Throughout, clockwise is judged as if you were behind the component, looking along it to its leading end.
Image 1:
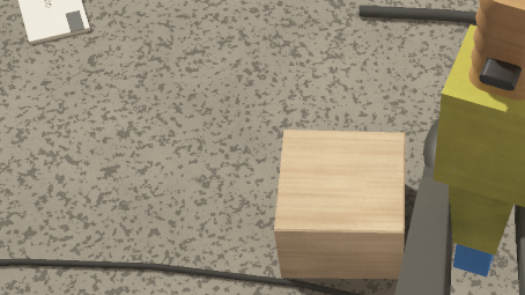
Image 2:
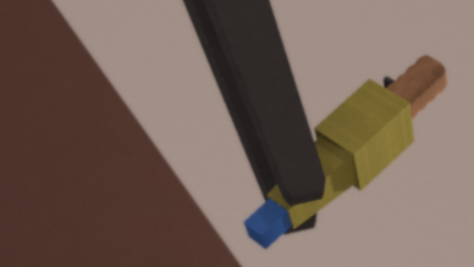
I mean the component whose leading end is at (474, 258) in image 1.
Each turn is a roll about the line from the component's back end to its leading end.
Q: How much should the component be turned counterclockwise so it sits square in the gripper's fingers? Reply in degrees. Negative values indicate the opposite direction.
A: 17
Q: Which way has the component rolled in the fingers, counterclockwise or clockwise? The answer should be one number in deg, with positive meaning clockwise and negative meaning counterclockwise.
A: 17
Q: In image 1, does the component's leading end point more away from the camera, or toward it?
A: away
